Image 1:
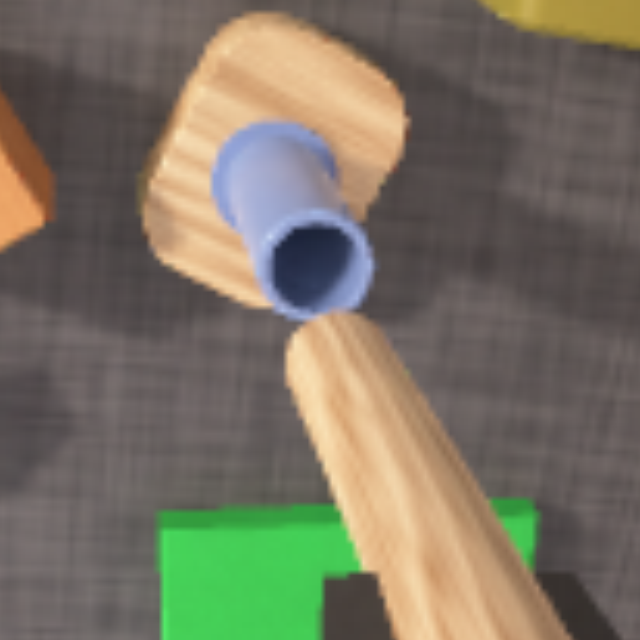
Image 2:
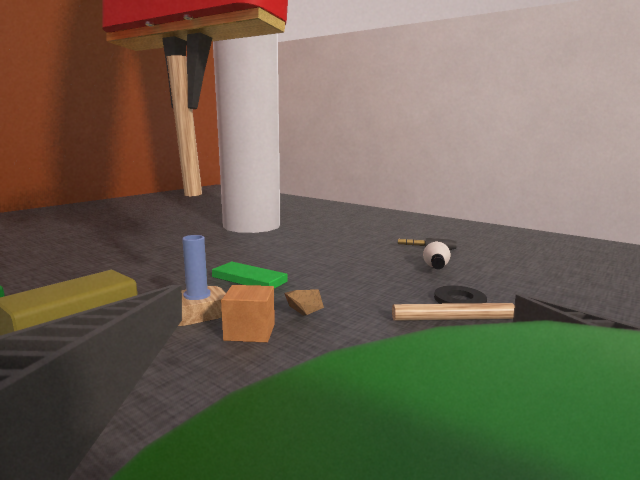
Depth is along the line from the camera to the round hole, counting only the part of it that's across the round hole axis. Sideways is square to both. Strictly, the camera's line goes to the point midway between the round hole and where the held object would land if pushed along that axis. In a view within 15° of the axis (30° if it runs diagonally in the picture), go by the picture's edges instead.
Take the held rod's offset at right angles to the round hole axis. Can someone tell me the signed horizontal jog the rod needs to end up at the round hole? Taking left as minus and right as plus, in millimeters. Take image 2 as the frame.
-1.9 mm
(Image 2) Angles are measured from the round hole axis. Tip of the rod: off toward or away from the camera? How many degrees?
Away, 3°
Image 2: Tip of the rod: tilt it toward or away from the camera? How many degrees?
Toward, 3°
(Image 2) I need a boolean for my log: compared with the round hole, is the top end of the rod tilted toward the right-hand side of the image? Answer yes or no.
no
